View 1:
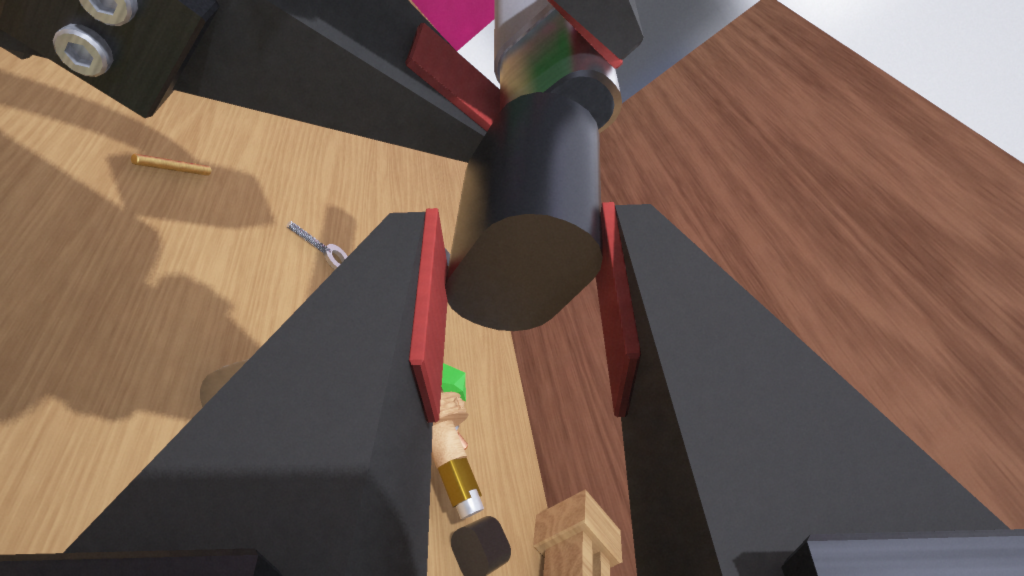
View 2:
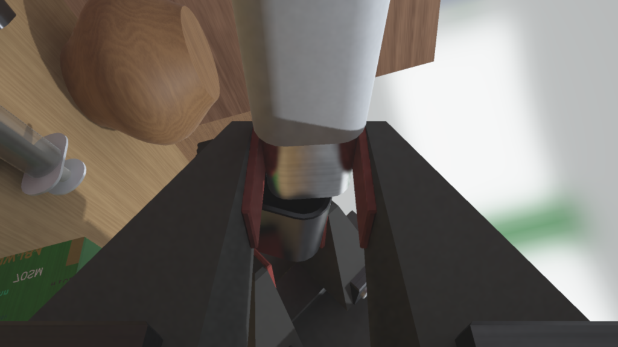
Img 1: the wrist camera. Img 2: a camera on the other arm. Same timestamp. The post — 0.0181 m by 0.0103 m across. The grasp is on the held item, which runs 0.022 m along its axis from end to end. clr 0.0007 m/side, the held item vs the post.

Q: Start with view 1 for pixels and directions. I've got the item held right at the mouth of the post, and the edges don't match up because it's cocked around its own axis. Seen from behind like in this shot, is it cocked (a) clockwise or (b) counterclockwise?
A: b

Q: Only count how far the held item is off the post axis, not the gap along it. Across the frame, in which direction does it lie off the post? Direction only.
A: left

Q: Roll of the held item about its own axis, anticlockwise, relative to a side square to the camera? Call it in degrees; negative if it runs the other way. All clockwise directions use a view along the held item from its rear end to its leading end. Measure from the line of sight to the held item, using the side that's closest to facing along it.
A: -25

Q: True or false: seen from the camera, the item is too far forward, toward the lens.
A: False

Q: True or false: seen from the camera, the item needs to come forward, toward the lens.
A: True

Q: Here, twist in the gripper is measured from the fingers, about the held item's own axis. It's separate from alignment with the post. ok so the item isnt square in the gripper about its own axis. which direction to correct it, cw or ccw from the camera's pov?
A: ccw

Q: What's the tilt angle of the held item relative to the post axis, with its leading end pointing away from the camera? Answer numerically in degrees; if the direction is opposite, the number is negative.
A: -1
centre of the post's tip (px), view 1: (559, 123)
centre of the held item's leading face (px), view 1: (529, 158)
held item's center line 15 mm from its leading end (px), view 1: (523, 236)
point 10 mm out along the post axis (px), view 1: (564, 169)
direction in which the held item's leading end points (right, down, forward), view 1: [0.07, -0.78, 0.62]
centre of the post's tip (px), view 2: (308, 178)
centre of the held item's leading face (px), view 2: (284, 186)
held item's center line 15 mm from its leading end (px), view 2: (282, 220)
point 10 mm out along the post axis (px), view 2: (308, 201)
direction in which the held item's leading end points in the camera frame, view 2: [0.09, -0.60, -0.79]
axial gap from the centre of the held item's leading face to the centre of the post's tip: 2.7 mm
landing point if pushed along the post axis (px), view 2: (283, 179)
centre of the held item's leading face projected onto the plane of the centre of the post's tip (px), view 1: (529, 145)

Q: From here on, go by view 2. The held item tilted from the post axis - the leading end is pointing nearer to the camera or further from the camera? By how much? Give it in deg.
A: further, 2°

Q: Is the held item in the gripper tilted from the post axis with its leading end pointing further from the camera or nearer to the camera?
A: further

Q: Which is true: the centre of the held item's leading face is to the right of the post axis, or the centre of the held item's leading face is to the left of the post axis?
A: left

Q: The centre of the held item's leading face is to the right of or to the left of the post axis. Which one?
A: left

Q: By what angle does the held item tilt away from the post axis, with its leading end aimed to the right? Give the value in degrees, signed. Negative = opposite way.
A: 5

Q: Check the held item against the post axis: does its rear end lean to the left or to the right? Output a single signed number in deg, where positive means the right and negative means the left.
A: -5
